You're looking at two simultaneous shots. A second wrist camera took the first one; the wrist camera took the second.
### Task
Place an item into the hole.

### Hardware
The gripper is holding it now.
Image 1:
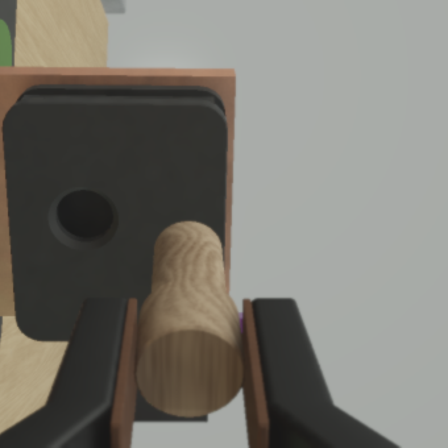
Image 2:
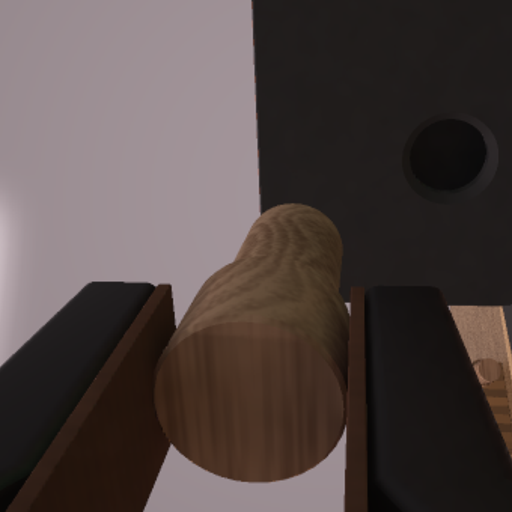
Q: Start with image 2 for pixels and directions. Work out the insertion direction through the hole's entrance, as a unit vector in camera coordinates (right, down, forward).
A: [0.04, -0.34, 0.94]
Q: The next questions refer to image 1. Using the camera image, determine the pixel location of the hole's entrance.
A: [83, 219]
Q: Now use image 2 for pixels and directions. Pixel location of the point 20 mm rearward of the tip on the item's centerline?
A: [276, 309]
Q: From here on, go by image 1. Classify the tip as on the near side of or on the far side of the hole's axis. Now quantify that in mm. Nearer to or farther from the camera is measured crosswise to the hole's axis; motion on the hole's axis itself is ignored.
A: 11.7 mm to the near side
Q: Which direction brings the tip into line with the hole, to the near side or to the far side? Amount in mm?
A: 11.7 mm to the far side
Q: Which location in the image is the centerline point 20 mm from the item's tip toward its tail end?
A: [188, 305]
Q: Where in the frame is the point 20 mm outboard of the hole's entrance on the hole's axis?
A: [71, 258]
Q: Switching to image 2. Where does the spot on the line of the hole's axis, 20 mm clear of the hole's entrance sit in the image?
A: [467, 192]
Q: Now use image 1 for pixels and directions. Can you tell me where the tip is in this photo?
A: [188, 251]
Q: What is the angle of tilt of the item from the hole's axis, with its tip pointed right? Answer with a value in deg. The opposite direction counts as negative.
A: -1
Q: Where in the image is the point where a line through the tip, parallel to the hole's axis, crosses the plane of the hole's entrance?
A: [188, 196]
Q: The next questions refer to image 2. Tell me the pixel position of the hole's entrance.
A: [450, 159]
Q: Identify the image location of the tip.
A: [294, 249]
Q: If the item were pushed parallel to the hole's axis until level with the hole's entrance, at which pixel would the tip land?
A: [308, 191]
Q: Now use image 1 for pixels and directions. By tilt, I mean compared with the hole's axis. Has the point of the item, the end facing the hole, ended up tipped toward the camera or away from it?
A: Toward the camera
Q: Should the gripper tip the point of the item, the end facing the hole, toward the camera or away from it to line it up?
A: Away from it
